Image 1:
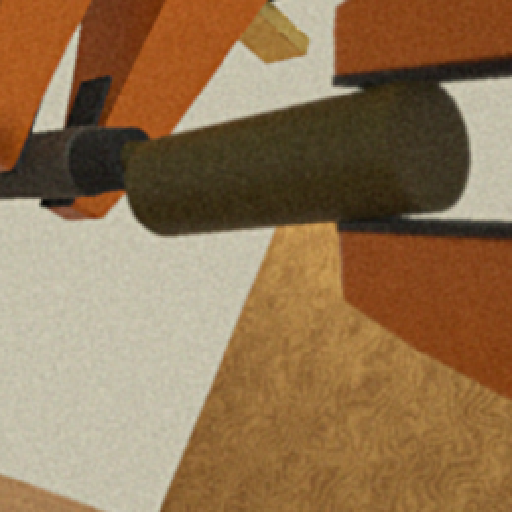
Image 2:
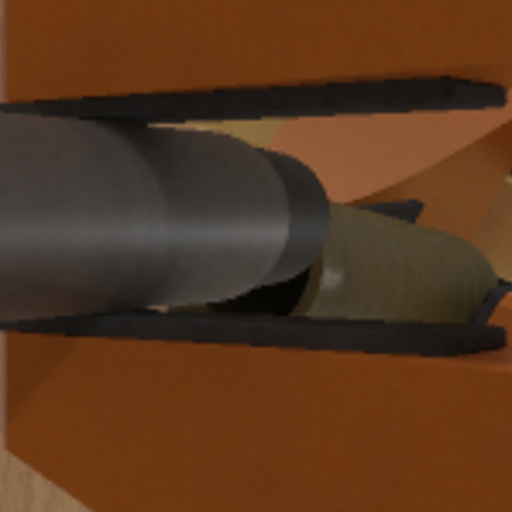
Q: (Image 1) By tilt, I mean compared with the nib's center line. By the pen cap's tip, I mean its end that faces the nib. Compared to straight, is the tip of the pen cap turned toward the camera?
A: No
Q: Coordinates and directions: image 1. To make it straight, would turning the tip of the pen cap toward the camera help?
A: Yes
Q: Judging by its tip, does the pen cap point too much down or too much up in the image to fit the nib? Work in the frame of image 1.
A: down
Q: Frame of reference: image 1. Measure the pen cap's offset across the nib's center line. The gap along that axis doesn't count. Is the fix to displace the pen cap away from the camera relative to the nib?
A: Yes
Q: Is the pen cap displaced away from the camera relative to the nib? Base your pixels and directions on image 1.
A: No
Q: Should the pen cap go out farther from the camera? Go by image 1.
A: Yes
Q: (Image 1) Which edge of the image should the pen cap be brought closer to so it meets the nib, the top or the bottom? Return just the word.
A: top
